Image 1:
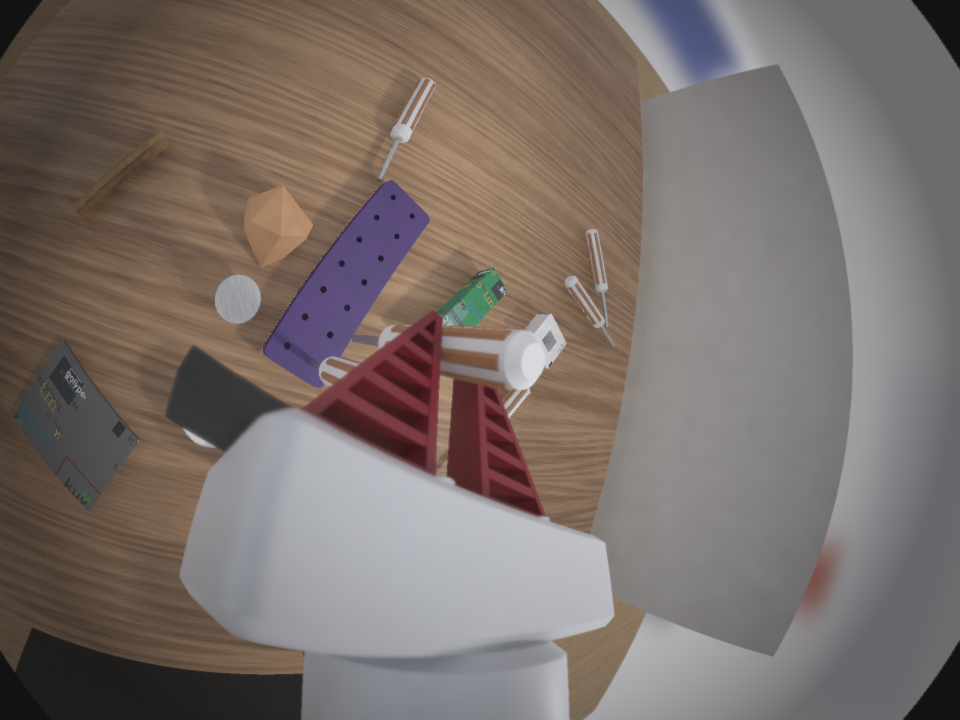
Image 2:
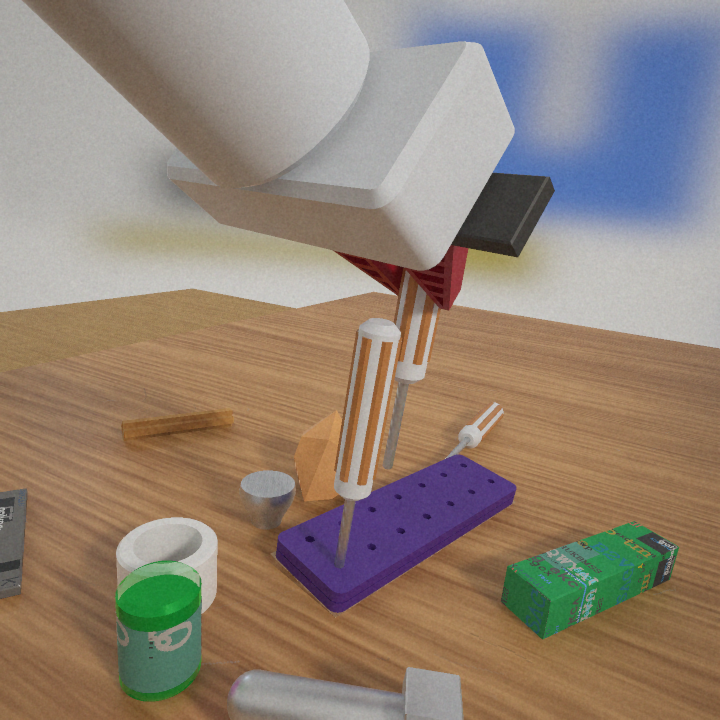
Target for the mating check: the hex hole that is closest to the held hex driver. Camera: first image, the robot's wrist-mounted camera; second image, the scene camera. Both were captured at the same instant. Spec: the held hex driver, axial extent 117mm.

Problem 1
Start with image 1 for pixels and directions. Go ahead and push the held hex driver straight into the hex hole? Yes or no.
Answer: Yes. It's lined up and straight, so guide it straight in.
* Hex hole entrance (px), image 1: (330, 334)
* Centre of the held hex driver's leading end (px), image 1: (354, 338)
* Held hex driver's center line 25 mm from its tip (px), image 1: (374, 340)
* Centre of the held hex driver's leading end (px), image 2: (387, 467)
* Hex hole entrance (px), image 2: (371, 546)
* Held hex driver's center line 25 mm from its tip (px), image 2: (397, 416)
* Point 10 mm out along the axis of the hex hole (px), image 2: (375, 528)
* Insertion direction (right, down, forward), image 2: [-0.15, 0.93, 0.34]
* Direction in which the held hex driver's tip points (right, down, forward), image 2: [-0.15, 0.93, 0.33]
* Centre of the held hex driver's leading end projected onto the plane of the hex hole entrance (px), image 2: (371, 546)
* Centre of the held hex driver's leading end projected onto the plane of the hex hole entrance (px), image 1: (330, 335)
